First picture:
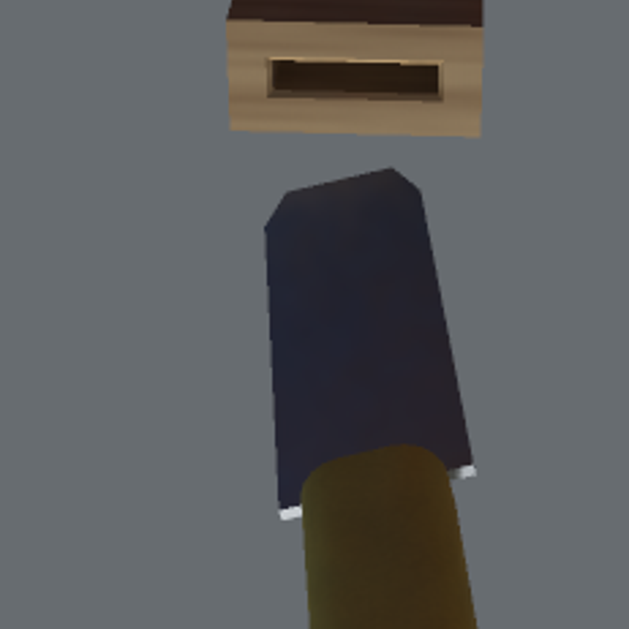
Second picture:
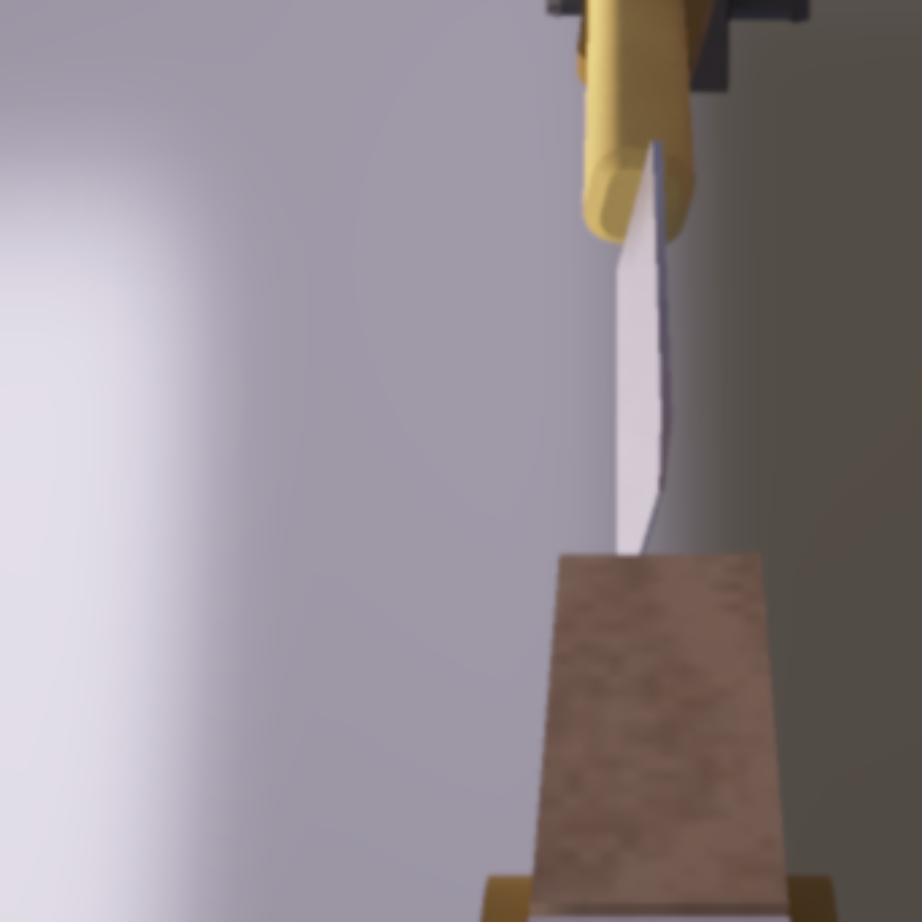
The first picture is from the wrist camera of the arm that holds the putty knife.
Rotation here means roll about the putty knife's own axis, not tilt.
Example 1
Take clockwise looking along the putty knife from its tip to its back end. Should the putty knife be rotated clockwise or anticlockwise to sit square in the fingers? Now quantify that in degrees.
anticlockwise, 13°
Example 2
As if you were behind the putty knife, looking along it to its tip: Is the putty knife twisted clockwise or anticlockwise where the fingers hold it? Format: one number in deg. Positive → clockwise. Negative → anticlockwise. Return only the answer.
-13
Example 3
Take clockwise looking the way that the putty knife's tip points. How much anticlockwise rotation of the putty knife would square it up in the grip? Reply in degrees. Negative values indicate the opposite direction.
-13
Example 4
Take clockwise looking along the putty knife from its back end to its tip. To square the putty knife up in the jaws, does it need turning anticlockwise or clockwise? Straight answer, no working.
clockwise
